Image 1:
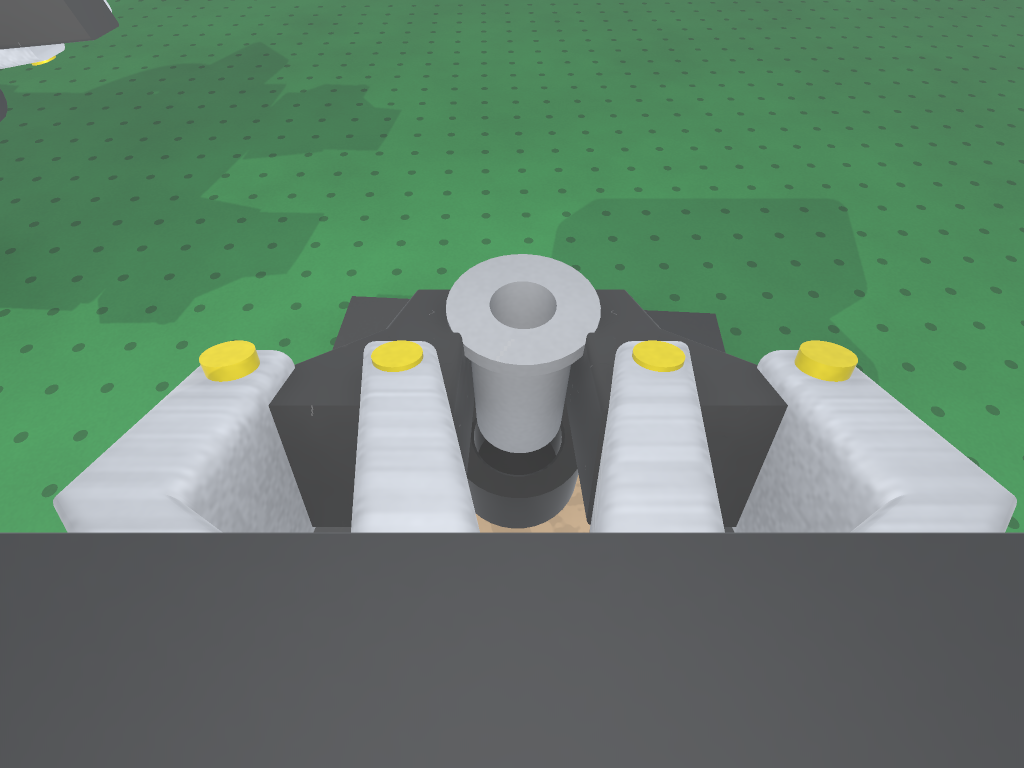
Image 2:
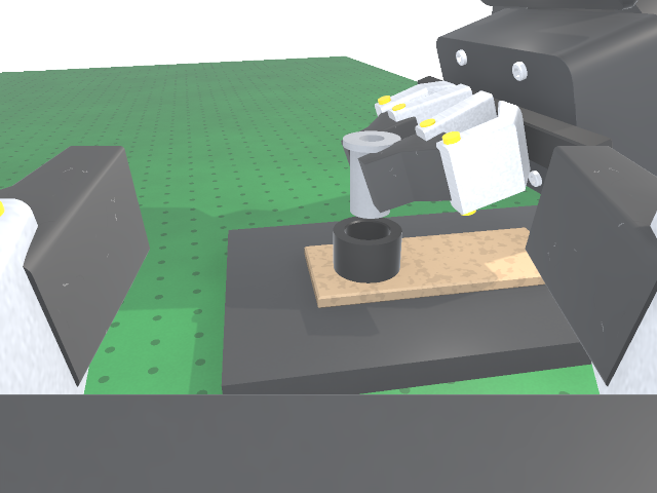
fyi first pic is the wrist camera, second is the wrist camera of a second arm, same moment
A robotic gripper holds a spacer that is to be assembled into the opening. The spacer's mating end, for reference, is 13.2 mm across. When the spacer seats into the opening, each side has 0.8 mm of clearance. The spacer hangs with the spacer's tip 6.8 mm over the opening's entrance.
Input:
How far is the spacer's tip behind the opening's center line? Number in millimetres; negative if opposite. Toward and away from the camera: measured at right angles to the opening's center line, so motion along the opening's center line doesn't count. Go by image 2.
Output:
0.3

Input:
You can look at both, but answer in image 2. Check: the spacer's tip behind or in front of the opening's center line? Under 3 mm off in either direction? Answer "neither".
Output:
neither

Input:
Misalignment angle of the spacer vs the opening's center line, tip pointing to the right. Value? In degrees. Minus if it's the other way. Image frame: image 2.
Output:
0.2

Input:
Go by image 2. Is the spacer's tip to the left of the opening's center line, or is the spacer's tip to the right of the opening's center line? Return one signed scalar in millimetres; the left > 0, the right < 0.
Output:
-0.7

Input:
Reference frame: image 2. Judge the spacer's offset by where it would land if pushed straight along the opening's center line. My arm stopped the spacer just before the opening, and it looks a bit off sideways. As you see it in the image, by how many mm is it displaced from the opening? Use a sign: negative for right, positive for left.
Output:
-0.7 mm
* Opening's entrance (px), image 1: (517, 433)
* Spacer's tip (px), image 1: (519, 415)
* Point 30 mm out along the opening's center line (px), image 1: (522, 305)
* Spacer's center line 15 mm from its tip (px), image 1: (521, 354)
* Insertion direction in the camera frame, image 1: [0.00, 0.59, 0.81]
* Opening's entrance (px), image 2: (367, 229)
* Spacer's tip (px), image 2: (370, 210)
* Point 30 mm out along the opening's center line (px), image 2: (369, 141)
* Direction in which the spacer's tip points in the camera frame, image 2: [0.02, 0.89, 0.45]
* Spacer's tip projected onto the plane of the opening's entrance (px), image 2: (369, 229)
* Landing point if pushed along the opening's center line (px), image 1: (518, 436)
